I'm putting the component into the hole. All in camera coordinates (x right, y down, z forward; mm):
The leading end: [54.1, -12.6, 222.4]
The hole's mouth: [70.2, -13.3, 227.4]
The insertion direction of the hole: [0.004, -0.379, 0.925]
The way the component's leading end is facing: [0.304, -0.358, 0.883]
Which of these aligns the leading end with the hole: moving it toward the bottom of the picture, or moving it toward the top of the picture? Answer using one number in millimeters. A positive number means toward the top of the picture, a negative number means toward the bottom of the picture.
-1
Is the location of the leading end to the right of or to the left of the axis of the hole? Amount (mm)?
Left, 16 mm
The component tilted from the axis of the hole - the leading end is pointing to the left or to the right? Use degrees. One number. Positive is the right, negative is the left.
+17.5
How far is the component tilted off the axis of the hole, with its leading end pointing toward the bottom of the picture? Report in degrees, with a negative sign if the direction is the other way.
+0.2
